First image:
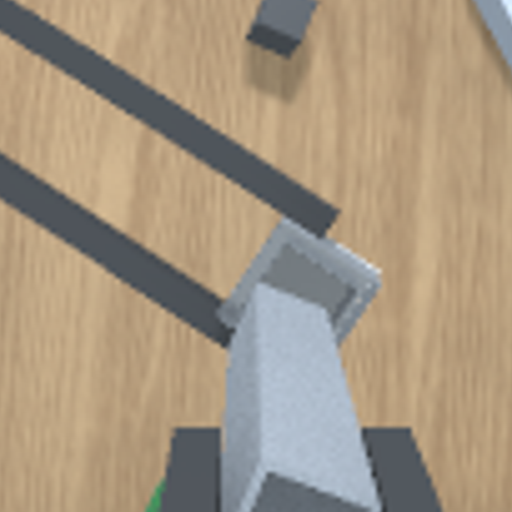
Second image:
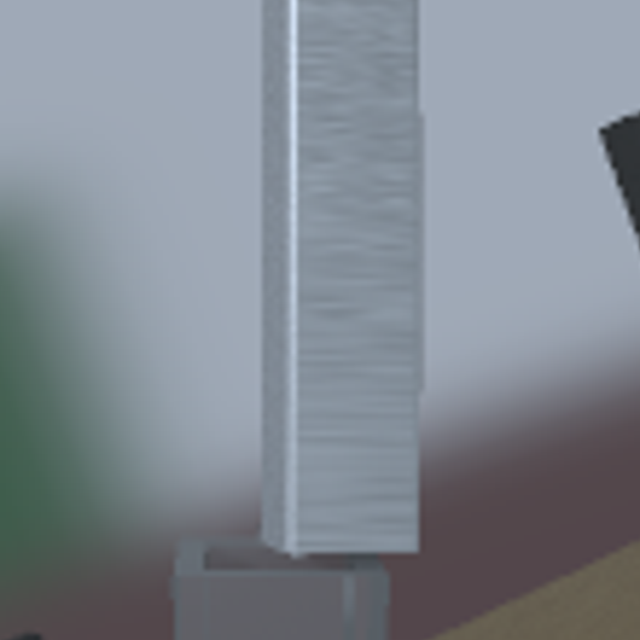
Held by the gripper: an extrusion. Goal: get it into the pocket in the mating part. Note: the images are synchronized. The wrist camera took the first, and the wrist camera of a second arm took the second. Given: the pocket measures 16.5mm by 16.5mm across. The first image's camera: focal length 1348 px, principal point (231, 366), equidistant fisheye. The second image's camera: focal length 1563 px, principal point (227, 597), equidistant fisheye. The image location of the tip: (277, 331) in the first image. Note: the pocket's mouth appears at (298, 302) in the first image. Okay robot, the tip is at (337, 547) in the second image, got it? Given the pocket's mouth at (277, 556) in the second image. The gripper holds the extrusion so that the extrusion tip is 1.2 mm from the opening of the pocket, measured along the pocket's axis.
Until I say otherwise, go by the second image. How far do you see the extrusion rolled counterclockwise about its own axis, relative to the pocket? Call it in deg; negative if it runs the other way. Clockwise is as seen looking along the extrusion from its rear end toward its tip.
11
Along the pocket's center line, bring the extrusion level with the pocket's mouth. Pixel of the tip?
(337, 557)
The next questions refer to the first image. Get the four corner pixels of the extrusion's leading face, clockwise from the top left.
(256, 281), (328, 310), (298, 380), (226, 352)
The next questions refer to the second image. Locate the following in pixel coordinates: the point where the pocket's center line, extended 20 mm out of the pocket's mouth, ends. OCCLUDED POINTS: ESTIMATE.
(278, 379)
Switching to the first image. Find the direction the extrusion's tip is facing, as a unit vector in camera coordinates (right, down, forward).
[0.01, -0.24, 0.97]
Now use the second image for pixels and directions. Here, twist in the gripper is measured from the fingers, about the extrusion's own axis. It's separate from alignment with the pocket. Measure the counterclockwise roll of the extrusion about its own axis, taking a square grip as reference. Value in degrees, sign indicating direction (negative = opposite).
-22
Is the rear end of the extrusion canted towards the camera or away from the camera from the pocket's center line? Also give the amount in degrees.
5° away
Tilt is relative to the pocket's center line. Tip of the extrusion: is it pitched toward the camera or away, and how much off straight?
Toward, 5°
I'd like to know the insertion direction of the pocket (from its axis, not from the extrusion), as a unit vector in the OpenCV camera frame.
[0.00, 0.98, 0.21]
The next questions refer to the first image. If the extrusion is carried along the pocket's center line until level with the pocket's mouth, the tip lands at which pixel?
(277, 330)
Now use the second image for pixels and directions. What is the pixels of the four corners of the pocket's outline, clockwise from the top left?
(205, 544), (345, 544), (356, 570), (203, 570)
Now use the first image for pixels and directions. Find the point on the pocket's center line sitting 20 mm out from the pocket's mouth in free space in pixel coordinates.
(294, 319)
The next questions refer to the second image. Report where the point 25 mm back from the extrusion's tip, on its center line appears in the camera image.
(338, 325)
